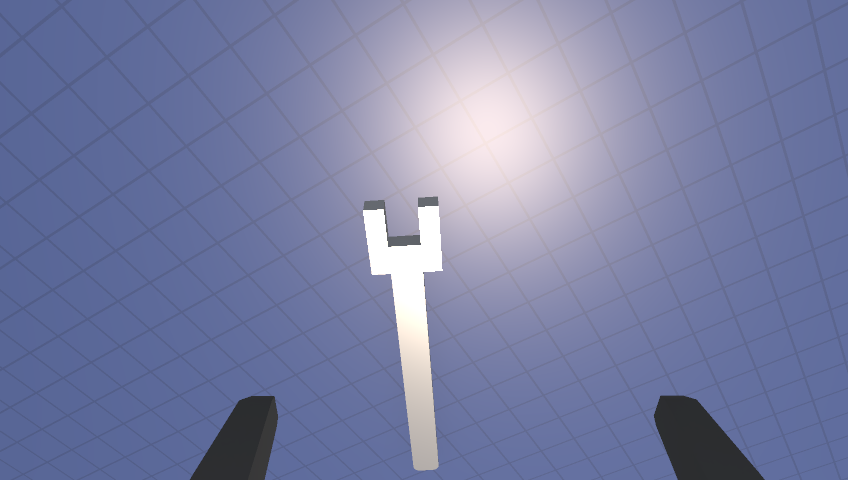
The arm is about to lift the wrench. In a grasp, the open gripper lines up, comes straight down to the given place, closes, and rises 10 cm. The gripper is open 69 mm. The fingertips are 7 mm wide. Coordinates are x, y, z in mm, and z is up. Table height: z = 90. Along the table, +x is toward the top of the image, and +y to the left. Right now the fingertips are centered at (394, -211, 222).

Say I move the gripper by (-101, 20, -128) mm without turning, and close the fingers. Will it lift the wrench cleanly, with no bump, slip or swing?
Yes

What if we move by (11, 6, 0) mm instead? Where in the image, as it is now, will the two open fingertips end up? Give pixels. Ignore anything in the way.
(231, 362) and (635, 362)

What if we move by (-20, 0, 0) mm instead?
(290, 476) and (635, 475)
